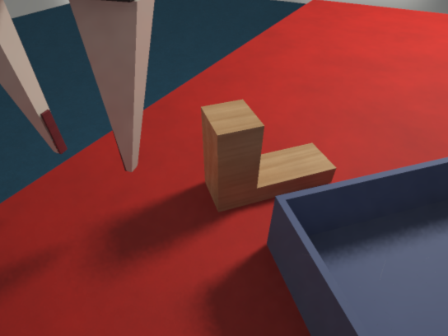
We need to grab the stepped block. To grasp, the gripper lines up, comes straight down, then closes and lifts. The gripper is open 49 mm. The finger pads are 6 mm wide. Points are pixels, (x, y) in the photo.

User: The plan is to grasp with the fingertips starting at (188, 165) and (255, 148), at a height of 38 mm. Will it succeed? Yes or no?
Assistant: Yes
